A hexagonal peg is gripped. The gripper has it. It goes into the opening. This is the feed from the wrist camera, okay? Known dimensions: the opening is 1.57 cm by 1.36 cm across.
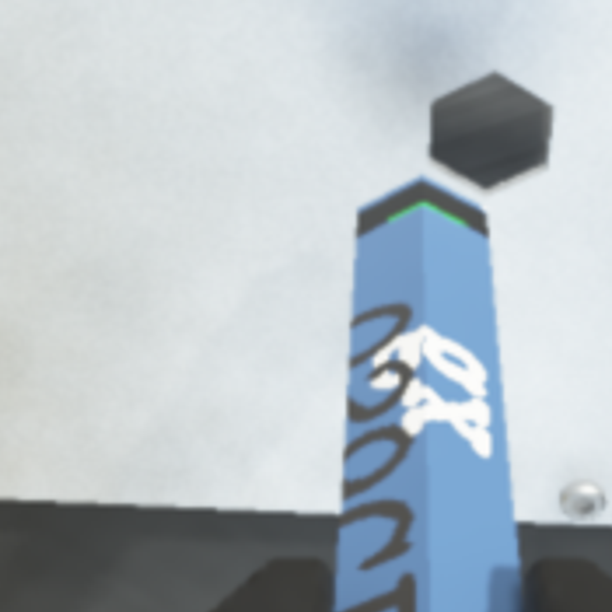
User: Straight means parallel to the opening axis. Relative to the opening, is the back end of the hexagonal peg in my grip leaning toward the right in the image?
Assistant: Yes

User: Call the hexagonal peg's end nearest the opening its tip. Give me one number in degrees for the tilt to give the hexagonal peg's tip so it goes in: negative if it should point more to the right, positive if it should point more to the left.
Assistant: -2°

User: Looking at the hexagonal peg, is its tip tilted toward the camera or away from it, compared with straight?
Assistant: away

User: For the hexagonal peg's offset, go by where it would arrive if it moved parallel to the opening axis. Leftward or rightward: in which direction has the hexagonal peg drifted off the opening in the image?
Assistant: Leftward

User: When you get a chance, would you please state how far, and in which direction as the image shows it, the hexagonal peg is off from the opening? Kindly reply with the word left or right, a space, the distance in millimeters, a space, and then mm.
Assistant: left 7.3 mm

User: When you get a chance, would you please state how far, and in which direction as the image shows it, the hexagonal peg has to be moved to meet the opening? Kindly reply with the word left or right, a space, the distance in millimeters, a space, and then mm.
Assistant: right 7.3 mm

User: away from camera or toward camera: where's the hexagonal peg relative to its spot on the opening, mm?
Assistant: away from camera, 2.0 mm
